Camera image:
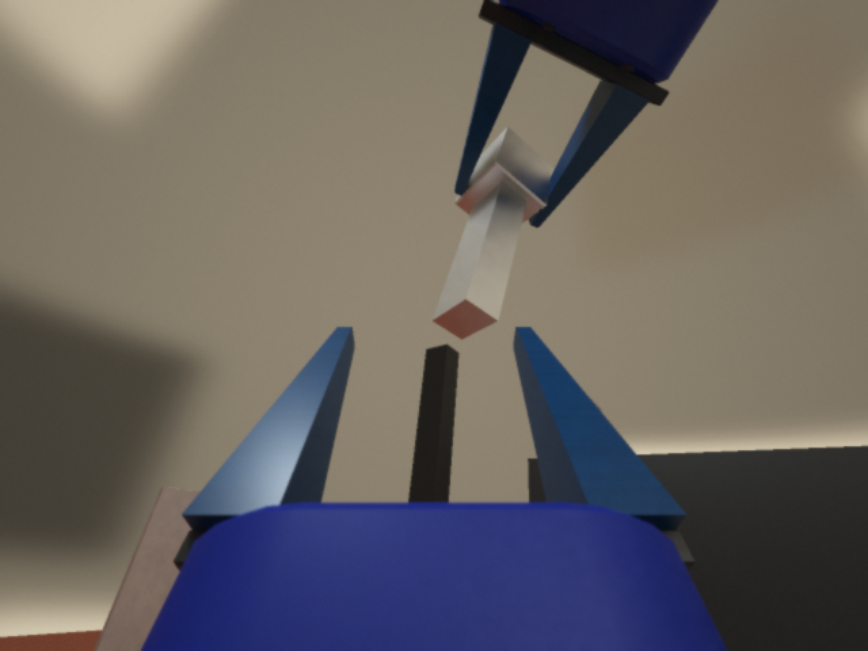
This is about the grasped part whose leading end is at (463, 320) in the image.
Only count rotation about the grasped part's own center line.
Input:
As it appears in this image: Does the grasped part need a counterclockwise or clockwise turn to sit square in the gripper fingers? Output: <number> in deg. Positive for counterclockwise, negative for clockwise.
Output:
15
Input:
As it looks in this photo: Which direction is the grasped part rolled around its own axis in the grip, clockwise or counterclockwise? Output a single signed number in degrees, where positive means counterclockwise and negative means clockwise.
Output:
-15
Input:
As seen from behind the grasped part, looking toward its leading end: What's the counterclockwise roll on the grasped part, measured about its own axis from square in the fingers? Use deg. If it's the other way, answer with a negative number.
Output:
15
